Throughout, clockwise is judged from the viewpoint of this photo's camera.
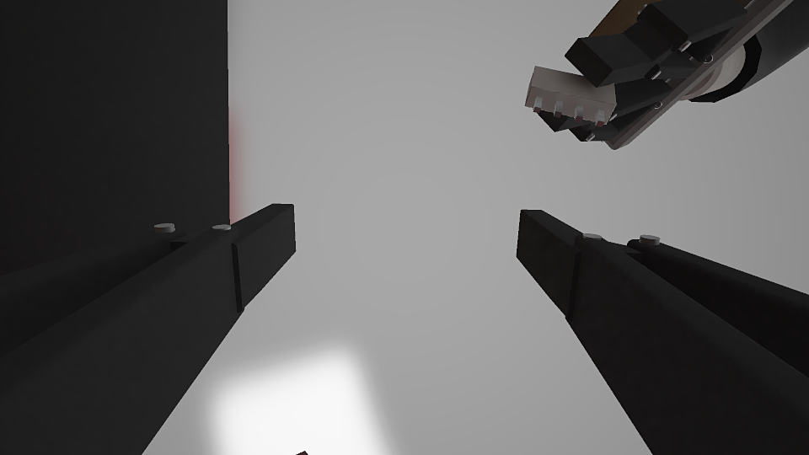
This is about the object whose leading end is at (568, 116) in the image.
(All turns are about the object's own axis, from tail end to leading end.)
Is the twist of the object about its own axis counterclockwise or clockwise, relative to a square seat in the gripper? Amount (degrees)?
20° counterclockwise
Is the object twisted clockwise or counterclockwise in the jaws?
Counterclockwise
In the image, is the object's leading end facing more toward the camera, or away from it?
Toward
